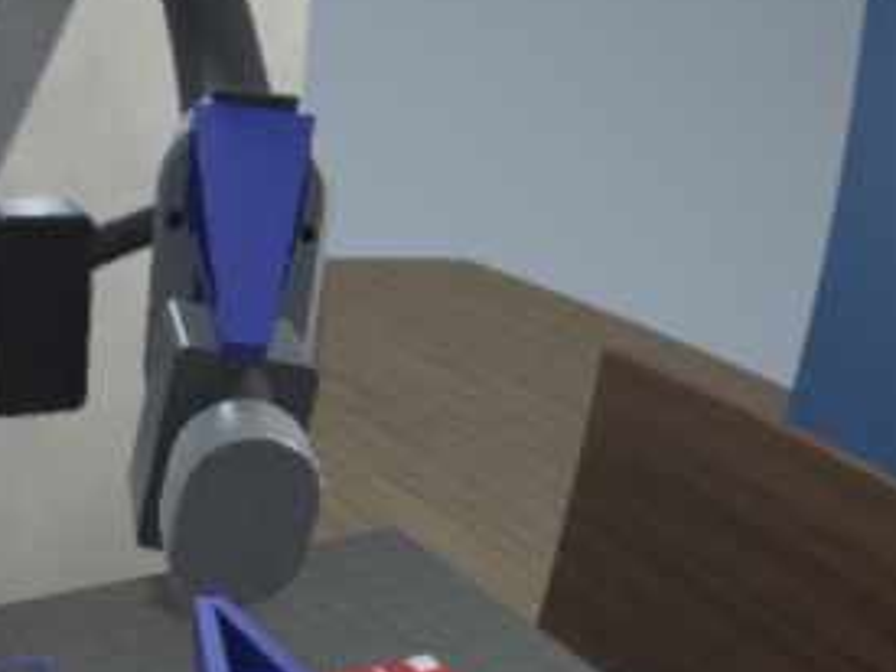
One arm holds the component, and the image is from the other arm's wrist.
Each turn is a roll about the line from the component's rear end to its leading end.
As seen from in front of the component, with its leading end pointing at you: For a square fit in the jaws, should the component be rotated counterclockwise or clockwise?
counterclockwise
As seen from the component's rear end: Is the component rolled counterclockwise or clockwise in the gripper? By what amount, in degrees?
counterclockwise, 7°
